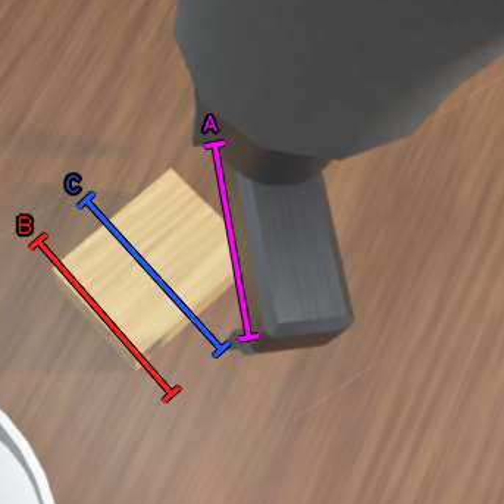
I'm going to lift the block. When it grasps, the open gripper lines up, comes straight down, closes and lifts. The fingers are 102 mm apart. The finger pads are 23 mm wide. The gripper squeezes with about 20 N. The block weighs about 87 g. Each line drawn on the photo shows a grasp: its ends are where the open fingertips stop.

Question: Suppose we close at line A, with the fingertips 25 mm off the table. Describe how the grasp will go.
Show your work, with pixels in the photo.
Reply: Open fingertips: (214, 144) and (248, 337)
Way in: clear.
The fingers overlap it by 6 mm from their tips.
They meet a corner or a slope.
That's too steep for friction to hold.
Answer: It slips out as the fingers close.
